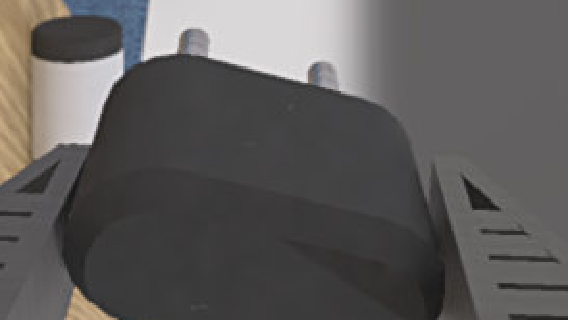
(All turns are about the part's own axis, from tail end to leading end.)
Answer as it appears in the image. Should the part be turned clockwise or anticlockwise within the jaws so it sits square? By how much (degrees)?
17 degrees anticlockwise
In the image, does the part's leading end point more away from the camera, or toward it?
Away
